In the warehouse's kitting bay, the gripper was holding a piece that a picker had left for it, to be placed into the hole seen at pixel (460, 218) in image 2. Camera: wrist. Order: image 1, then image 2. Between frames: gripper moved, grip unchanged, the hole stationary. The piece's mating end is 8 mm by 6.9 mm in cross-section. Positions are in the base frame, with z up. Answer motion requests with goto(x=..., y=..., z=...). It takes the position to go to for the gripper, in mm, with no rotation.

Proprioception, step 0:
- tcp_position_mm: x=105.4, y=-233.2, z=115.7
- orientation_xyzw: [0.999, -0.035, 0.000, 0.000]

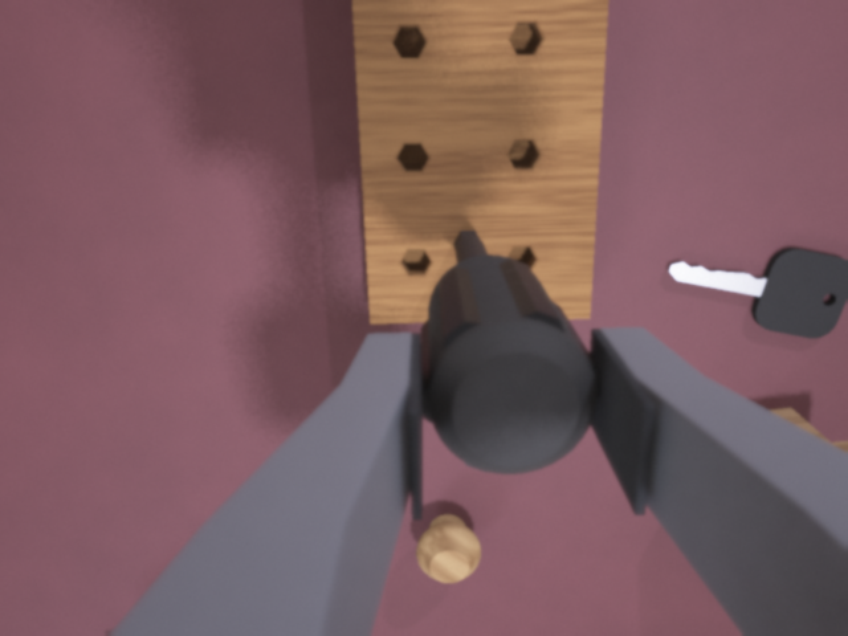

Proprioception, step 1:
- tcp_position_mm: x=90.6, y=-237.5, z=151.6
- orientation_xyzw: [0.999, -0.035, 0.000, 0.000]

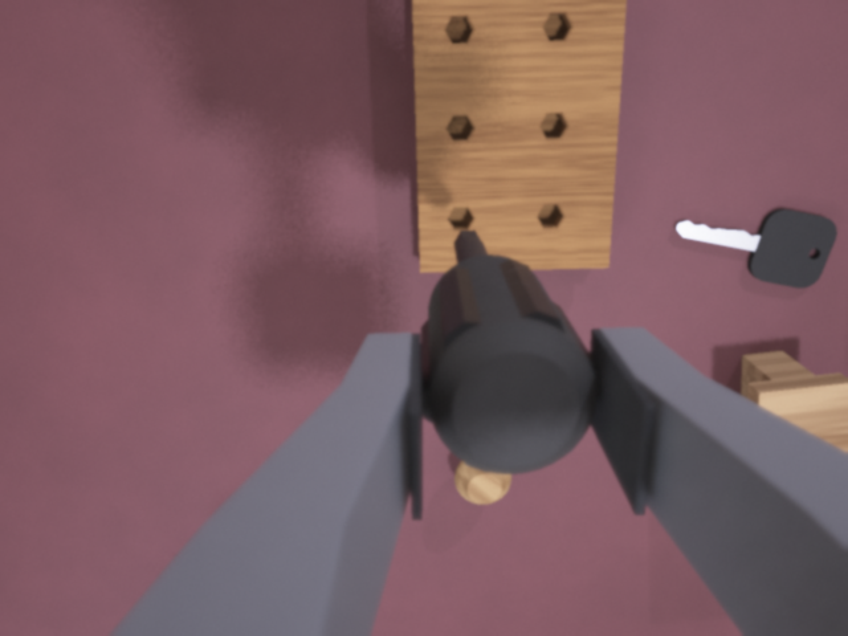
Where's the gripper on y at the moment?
-237.5
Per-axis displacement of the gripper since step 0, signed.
x=-14.8, y=-4.3, z=35.9
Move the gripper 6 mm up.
goto(x=90.6, y=-237.5, z=157.6)
